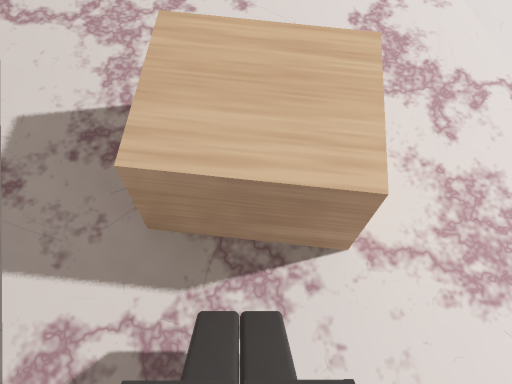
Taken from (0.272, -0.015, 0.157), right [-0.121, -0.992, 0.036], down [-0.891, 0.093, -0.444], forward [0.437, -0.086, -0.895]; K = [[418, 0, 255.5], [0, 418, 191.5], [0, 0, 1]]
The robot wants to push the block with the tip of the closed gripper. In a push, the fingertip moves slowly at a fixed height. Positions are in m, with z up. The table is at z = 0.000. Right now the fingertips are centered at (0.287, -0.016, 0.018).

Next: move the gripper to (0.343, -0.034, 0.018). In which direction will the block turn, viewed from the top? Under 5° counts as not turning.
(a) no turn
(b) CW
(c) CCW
c

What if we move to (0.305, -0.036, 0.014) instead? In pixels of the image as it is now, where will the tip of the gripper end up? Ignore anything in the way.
(289, 284)
